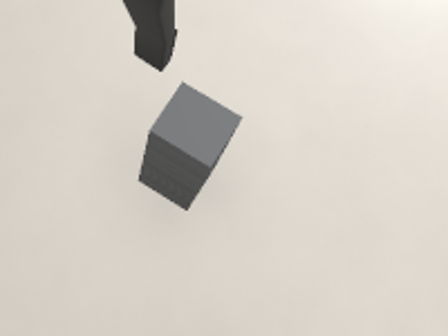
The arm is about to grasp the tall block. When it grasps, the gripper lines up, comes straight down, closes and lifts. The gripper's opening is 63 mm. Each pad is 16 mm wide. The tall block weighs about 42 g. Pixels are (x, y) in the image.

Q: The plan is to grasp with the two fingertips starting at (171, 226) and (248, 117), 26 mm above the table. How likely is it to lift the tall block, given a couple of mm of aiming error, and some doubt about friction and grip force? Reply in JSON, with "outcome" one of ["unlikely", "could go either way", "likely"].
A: {"outcome": "likely"}
